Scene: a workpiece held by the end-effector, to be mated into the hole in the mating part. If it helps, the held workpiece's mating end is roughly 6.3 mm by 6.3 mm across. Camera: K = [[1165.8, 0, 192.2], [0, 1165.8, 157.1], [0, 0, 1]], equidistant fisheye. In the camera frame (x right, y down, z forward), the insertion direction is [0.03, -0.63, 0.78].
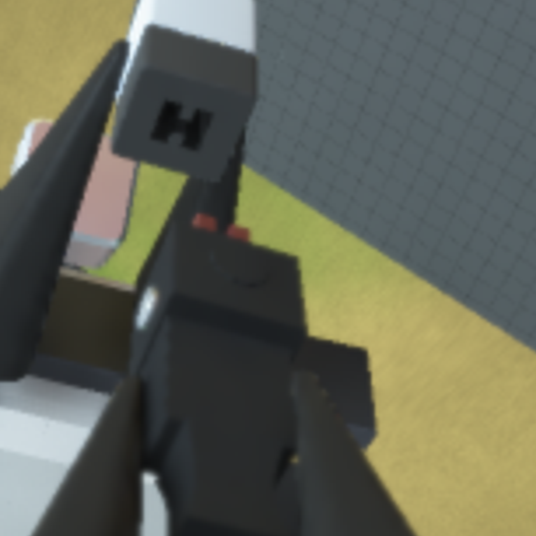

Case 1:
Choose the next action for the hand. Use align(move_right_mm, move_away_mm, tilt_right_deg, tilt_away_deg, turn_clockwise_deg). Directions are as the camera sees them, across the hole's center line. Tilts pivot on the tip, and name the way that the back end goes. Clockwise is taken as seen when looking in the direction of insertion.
align(-4.5, 2.1, -1, 9, -2)
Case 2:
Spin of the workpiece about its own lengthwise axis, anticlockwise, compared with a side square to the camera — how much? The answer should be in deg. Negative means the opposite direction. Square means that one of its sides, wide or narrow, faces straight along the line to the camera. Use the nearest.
-22
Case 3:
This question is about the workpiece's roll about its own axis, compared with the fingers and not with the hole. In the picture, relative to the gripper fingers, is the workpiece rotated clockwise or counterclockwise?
It's rotated clockwise.
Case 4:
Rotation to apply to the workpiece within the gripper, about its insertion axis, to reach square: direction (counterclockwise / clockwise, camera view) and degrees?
counterclockwise, 23°
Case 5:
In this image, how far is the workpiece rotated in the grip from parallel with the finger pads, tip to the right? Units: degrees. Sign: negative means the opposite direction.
0
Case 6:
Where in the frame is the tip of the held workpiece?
(213, 241)
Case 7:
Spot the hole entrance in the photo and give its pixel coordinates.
(182, 126)
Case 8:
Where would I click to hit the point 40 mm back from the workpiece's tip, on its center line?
(219, 504)
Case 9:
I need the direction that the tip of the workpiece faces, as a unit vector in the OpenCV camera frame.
[0.00, -0.51, 0.86]
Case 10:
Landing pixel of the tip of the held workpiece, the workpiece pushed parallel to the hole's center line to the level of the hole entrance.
(217, 115)
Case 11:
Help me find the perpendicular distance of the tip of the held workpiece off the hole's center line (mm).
5 mm
